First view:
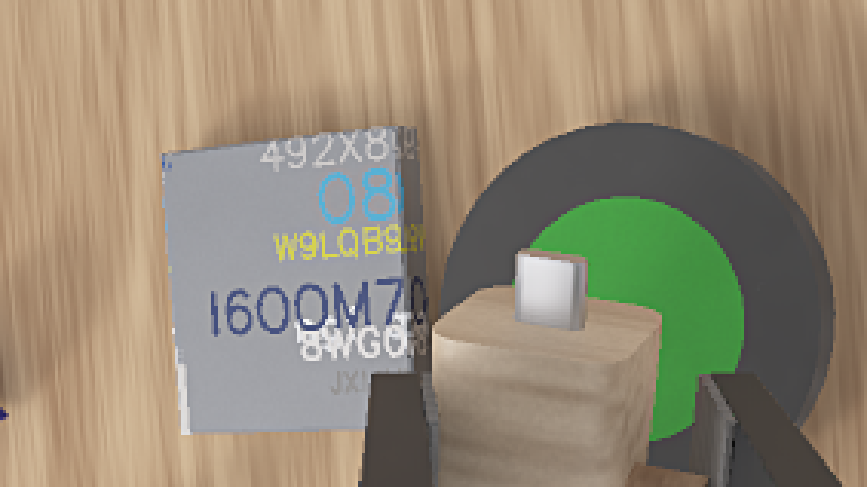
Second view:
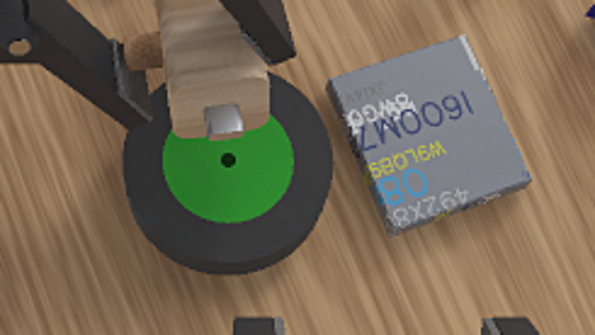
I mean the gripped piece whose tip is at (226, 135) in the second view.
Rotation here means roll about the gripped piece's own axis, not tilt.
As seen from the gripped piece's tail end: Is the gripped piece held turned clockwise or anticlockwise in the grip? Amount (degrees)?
Anticlockwise, 27 degrees
